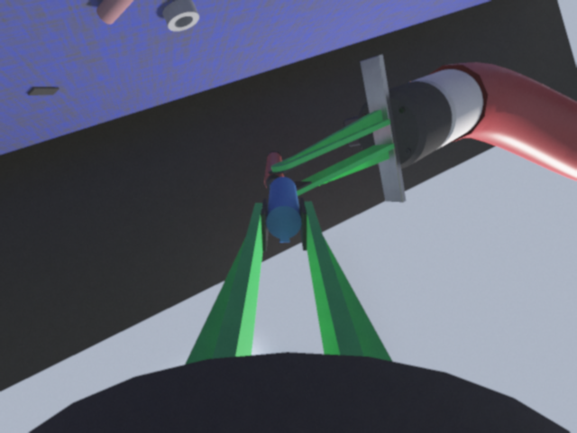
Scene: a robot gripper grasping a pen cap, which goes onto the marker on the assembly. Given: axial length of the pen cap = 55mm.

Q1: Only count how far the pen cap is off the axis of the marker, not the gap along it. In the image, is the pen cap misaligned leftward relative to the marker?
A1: No
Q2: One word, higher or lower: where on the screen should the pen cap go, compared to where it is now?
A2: lower
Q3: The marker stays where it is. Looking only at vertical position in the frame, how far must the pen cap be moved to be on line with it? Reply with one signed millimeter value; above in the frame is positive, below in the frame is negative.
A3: -5.1 mm
